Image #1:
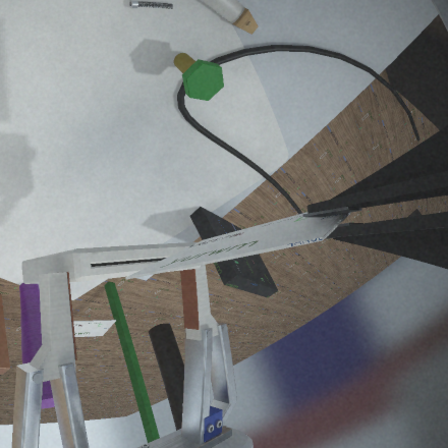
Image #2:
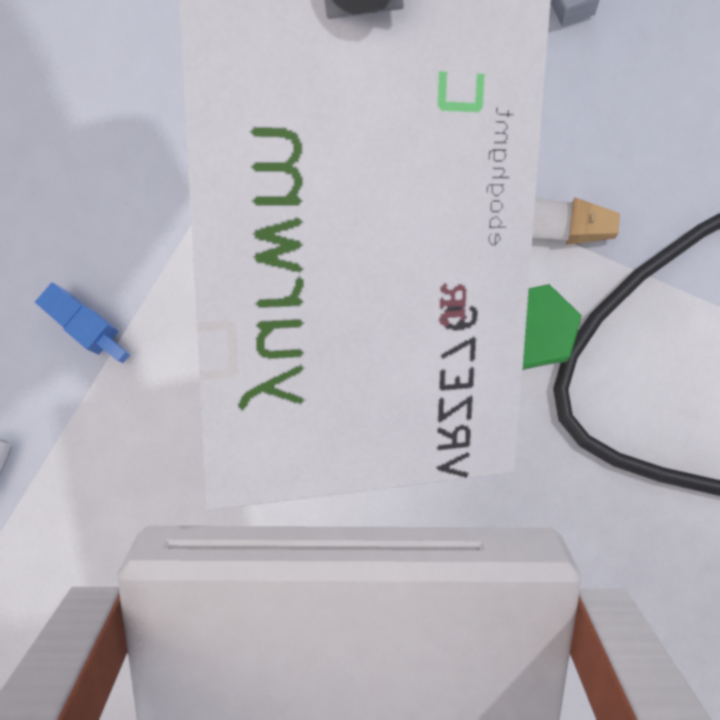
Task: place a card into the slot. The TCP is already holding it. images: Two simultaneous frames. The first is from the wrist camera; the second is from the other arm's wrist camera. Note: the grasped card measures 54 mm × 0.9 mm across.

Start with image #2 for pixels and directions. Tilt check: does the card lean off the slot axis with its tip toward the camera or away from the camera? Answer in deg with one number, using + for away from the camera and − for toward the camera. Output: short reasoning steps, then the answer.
If it were straight, the card would be seen about 58° from end-on
It's seen about 63° from end-on
Its rear end leans 63 - 58 = 5° away from the camera, so its tip points toward the camera
So: -5
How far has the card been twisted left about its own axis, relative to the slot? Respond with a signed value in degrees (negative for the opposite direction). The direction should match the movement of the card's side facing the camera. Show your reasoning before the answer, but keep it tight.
Across its tip, its midline runs from (215, 508) to (506, 472)
Matched to the slot, that would run from (218, 488) to (520, 490)
So it's rolled about 15° right
So: -15
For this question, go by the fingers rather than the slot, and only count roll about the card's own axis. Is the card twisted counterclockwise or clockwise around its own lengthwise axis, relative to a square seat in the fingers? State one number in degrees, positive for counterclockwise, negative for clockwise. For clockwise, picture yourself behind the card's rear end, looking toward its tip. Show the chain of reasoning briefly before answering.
Across its tip, its midline runs from (215, 508) to (506, 472)
Square in the fingers, that would run from (218, 488) to (520, 490)
So it's rolled about 15° counterclockwise
So: 15
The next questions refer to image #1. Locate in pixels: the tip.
(168, 257)
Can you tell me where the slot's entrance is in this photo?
(141, 260)
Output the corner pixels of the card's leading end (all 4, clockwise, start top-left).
(127, 276), (201, 240), (202, 242), (128, 278)
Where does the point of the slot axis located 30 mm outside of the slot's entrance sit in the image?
(186, 255)
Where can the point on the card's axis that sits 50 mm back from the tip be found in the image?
(258, 236)
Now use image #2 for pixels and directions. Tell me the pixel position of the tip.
(369, 489)
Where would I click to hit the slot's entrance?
(324, 545)
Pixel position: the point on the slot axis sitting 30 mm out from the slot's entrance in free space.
(323, 386)
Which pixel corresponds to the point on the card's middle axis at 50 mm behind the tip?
(374, 186)
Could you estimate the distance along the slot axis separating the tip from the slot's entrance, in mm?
11.1 mm
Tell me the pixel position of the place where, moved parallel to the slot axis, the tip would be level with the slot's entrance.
(368, 544)
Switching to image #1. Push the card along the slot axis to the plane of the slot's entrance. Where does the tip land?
(153, 259)
